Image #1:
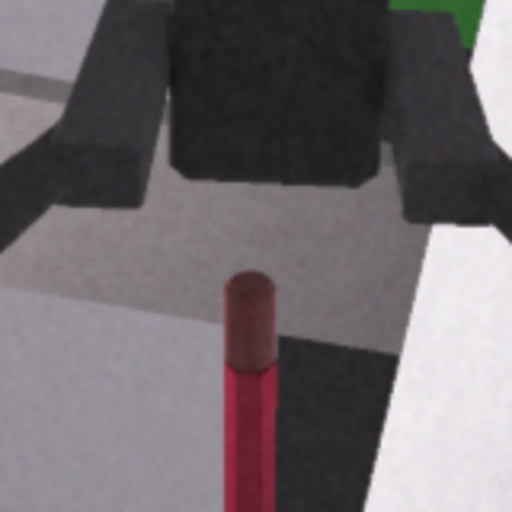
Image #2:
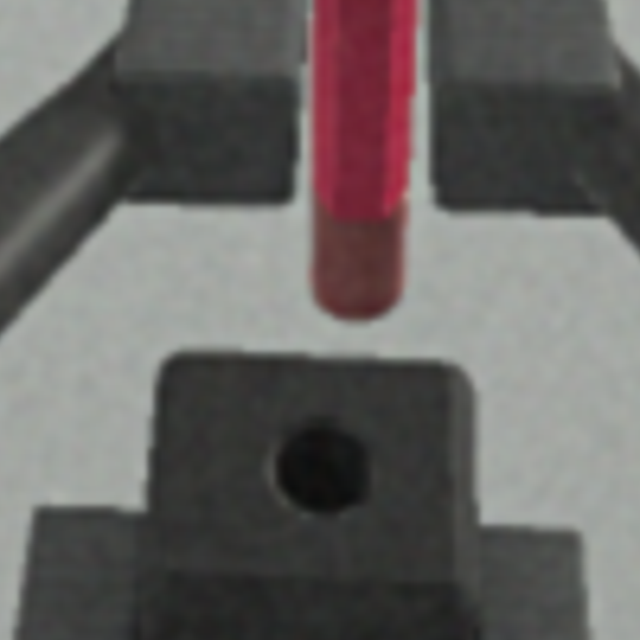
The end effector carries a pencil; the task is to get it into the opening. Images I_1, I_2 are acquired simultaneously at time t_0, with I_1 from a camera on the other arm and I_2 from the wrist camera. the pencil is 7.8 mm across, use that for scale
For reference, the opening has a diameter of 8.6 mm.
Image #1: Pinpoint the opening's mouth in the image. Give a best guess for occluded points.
[267, 151]
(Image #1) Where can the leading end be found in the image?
[250, 280]
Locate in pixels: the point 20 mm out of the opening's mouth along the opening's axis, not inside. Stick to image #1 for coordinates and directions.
[261, 282]
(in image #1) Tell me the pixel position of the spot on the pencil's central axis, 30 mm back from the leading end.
[249, 466]
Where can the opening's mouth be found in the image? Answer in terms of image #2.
[324, 465]
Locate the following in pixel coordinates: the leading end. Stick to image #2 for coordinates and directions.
[356, 291]
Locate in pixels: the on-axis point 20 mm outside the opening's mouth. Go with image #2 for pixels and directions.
[335, 317]
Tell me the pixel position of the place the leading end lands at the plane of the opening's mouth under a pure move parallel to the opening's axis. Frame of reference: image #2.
[343, 446]
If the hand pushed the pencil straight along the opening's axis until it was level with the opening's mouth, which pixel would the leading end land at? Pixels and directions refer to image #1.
[255, 145]
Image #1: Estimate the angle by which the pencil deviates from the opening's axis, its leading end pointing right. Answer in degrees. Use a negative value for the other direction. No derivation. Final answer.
-2
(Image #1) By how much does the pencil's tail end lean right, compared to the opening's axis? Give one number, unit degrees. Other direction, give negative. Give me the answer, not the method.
2
